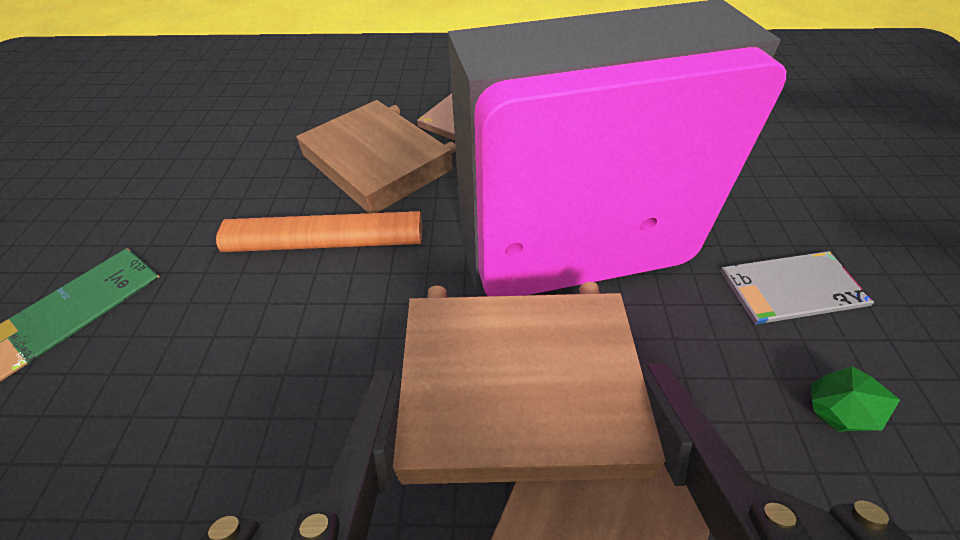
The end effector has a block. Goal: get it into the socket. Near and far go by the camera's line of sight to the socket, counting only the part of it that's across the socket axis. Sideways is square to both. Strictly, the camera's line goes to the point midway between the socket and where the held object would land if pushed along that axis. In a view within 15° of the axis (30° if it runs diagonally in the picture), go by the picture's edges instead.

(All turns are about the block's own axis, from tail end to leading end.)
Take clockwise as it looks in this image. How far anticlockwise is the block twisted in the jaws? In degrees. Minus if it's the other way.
0
